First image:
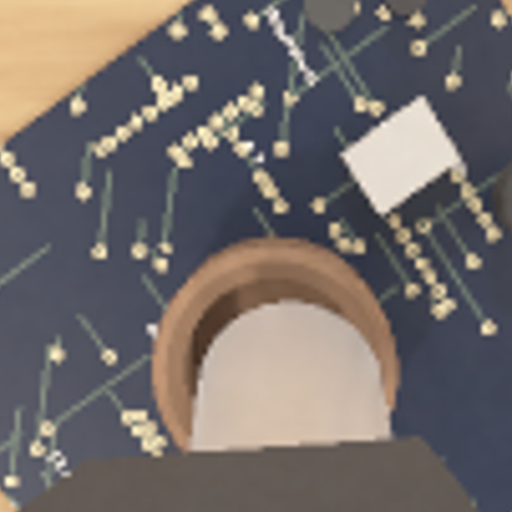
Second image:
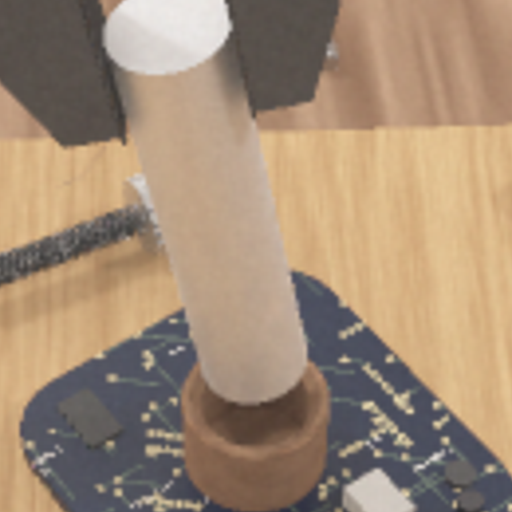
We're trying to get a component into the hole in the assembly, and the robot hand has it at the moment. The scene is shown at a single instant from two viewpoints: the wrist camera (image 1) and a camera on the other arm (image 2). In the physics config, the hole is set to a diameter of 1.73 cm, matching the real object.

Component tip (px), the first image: x=290, y=394
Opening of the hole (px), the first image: x=275, y=374
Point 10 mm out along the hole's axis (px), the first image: x=274, y=390
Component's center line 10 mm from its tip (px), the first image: x=291, y=432
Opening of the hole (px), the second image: x=255, y=396
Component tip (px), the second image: x=254, y=360
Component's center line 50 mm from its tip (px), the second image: x=194, y=132
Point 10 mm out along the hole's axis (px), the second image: x=256, y=357
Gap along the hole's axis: 11.1 mm
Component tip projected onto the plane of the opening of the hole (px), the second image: x=254, y=404
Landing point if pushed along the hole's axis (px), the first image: x=291, y=376
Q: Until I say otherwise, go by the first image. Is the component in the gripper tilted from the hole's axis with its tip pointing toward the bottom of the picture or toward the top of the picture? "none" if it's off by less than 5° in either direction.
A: Up
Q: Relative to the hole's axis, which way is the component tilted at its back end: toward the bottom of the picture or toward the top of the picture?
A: Down
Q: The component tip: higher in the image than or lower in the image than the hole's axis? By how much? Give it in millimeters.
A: Lower, 0.2 mm
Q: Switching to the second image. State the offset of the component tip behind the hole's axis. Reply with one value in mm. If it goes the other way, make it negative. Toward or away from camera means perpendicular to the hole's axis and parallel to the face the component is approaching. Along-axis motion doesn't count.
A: -1.5
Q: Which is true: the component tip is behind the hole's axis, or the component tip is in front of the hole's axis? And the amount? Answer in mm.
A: In front, 1.5 mm
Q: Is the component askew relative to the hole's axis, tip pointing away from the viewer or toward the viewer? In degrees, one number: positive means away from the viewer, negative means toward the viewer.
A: 1
